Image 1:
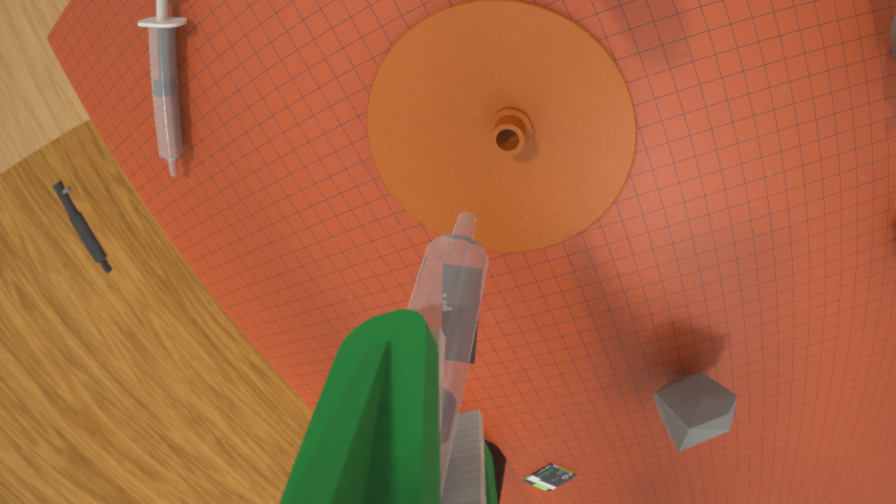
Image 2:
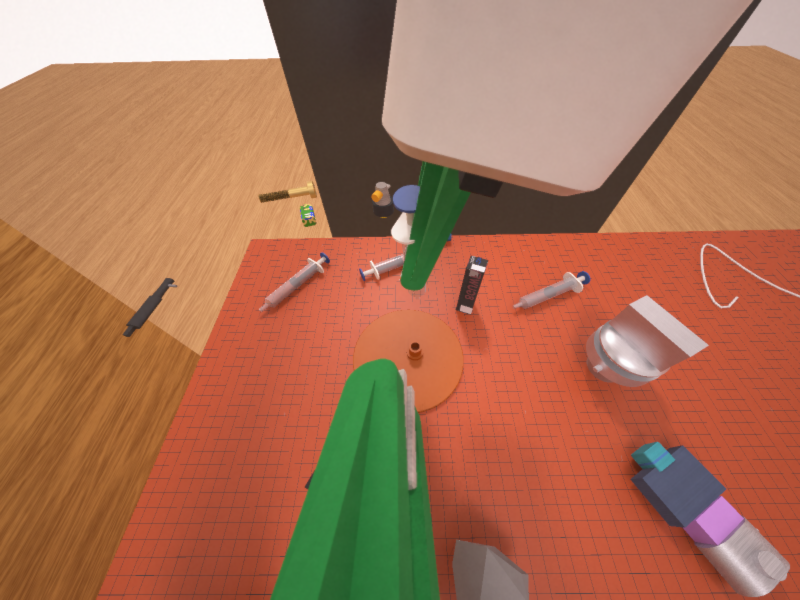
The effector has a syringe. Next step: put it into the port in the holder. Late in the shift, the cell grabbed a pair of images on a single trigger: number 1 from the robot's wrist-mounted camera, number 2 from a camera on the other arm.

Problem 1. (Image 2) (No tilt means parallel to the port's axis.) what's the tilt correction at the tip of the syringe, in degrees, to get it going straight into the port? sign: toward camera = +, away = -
+8.5°

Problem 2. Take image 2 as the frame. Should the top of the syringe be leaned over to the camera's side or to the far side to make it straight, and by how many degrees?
To the far side, 8.5 degrees.

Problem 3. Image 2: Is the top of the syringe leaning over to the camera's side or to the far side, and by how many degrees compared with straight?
To the camera's side, 8.5 degrees.

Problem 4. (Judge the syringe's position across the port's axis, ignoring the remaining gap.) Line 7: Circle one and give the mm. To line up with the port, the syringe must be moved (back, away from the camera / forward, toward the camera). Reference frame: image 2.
Forward, toward the camera, 8 mm

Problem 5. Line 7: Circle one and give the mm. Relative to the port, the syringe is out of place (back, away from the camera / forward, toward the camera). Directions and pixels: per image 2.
Back, away from the camera, 8 mm

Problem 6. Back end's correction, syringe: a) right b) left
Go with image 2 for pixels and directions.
a

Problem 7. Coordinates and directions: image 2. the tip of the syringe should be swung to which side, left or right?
left
